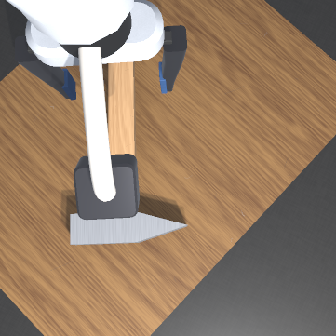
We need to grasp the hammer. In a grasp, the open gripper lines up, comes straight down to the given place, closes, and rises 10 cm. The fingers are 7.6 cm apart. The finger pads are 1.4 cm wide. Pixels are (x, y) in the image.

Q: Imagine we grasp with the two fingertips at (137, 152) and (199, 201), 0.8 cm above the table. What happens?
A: A finger hits the hammer on the way in.
